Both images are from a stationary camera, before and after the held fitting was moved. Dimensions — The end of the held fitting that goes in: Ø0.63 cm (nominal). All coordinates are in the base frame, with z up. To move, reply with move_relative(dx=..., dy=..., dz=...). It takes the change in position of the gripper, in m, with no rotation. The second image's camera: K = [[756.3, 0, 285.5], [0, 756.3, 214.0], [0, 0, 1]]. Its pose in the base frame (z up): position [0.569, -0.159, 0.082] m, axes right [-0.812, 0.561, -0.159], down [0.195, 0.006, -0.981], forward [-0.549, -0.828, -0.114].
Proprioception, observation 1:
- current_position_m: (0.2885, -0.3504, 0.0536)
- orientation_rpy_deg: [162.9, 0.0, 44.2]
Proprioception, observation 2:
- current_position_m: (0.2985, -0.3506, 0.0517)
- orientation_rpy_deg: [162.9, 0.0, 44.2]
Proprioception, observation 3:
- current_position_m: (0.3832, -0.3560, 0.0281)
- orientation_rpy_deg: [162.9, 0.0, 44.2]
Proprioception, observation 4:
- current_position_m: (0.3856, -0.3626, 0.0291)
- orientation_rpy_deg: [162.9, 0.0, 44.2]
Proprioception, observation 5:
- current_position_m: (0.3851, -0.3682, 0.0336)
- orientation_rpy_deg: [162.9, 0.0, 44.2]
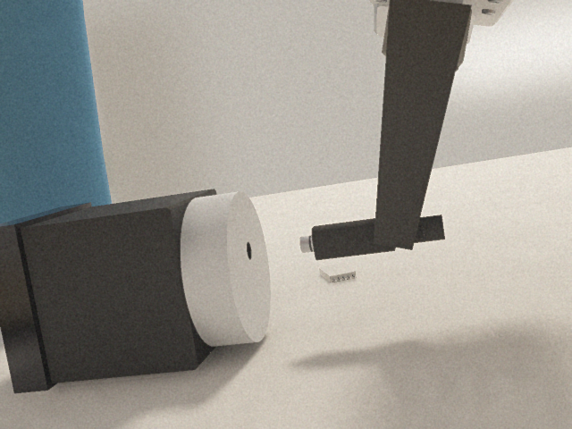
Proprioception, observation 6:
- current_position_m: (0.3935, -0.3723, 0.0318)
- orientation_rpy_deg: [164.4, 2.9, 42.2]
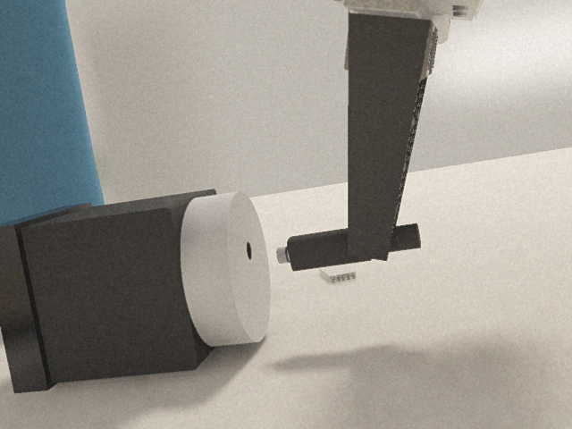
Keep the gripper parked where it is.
move_relative(dx=0.0000, dy=0.0000, dz=0.0000)
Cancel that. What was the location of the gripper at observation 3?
(0.3832, -0.3560, 0.0281)
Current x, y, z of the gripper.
(0.3935, -0.3723, 0.0318)
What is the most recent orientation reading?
[164.4, 2.9, 42.2]
